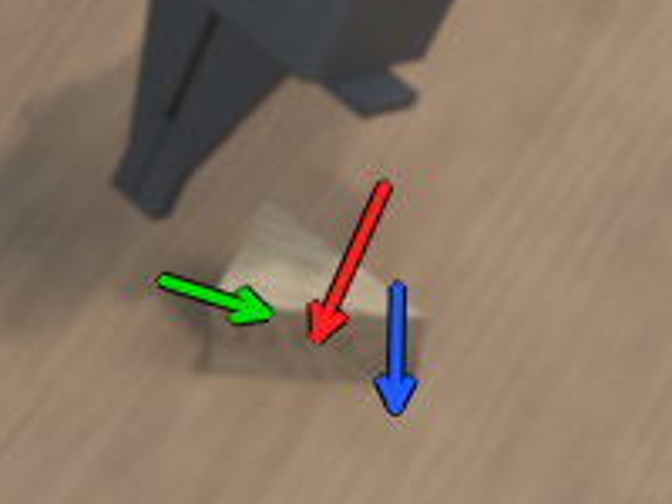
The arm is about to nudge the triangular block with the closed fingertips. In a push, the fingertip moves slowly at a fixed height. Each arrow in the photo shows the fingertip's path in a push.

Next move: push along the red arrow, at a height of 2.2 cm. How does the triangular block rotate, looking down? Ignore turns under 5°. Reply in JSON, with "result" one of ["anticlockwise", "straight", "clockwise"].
{"result": "clockwise"}
